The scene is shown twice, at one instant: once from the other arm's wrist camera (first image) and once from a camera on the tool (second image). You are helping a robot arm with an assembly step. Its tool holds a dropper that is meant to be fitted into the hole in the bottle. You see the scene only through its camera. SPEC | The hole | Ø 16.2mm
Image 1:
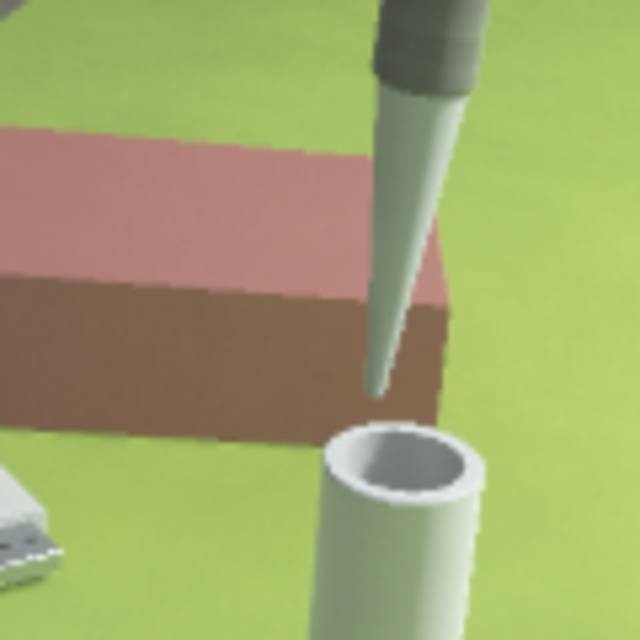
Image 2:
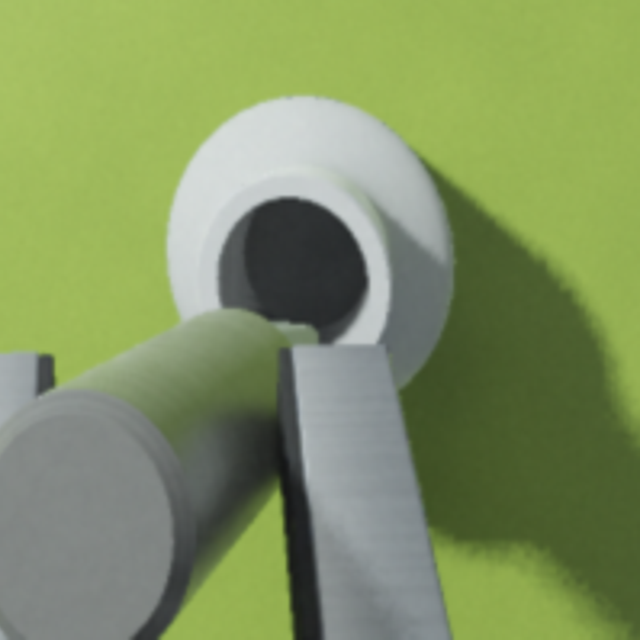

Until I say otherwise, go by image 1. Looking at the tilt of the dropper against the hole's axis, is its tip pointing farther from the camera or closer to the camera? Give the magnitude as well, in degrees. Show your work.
Tip at (374, 393)
30 mm back along its center line: (409, 165)
If it were straight, that would be at (395, 171)
The difference has a component of 8.5 px farther from the camera
At about 2.98 px/mm, that's 8.5 / 2.98 = 2.9 mm
Its back end leans asin(2.9 / 30) = 6° that way, so its tip points closer to the camera
So: closer, 6 deg
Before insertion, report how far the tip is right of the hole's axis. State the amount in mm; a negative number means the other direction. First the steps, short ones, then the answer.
Tip at (374, 393), hole at (403, 460)
Gap along the axis ≈ 8.7 mm
Pushed straight in, it lands at (368, 453)
Its miss has a component of 35.6 px left
Scale that way ≈ 7.79 px/mm
Offset = 35.6 / 7.79 = 4.6 mm
So: -4.6
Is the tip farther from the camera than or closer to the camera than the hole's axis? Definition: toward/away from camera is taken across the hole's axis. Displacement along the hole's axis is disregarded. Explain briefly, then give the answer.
Tip at (374, 393), hole at (403, 460)
Gap along the axis ≈ 8.7 mm
Pushed straight in, it lands at (368, 453)
Its miss has a component of 3.6 px farther from the camera
Scale that way ≈ 3.75 px/mm
Offset = 3.6 / 3.75 = 1.0 mm
So: farther
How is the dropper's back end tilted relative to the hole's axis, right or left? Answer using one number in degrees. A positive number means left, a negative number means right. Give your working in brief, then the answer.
Tip at (374, 393)
30 mm back along its center line: (409, 165)
If it were straight, that would be at (395, 171)
The difference has a component of 13.3 px right
At about 8.36 px/mm, that's 13.3 / 8.36 = 1.6 mm
Its back end leans asin(1.6 / 30) = 3° that way, so its tip points left
So: -3
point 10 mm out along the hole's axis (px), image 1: (410, 391)
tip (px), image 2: (307, 338)
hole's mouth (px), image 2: (292, 281)
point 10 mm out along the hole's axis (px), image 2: (288, 289)
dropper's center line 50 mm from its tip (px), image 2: (206, 421)
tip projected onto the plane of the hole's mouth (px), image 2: (310, 329)
